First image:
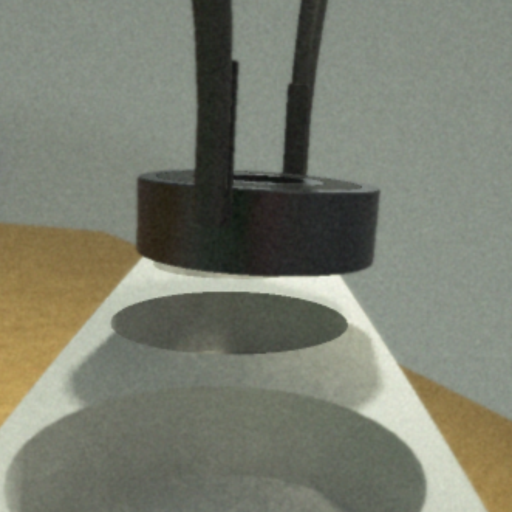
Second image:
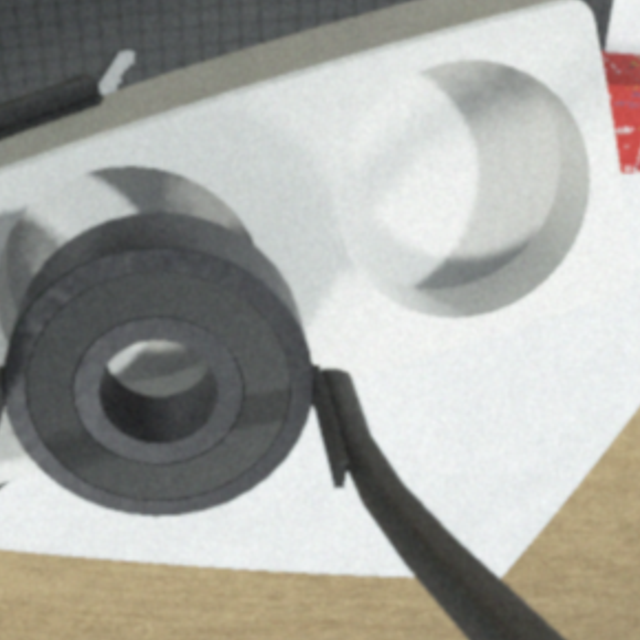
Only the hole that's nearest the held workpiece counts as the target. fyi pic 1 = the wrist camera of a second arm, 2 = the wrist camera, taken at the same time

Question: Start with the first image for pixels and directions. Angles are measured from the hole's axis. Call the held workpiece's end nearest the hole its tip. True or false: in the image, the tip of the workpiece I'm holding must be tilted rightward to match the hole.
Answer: True

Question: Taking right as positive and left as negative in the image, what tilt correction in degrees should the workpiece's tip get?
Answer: 2°

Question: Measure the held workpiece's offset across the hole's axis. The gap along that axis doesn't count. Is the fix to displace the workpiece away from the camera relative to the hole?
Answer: No

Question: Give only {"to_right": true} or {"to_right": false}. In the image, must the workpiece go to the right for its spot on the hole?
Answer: {"to_right": false}

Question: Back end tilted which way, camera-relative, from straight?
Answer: Toward the camera.

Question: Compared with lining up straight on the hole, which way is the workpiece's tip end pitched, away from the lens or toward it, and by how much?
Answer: Away from the lens, 2°
